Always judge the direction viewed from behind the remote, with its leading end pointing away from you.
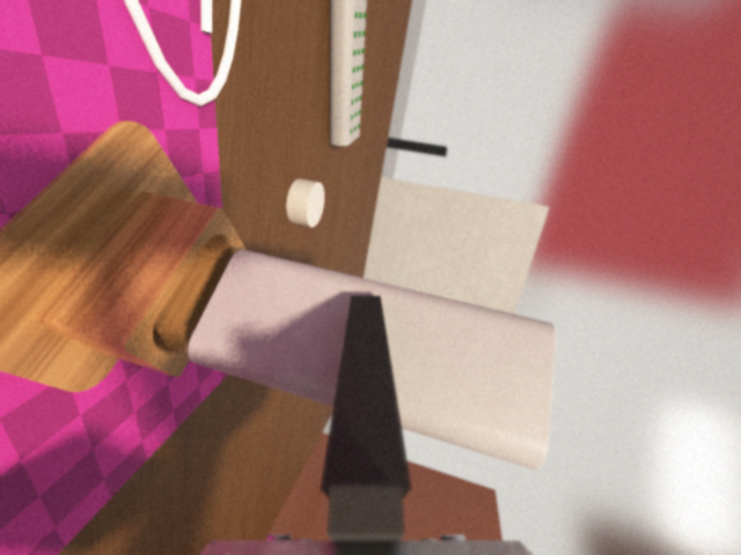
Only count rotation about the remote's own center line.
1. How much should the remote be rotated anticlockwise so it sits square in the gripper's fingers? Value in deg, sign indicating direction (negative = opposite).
-14
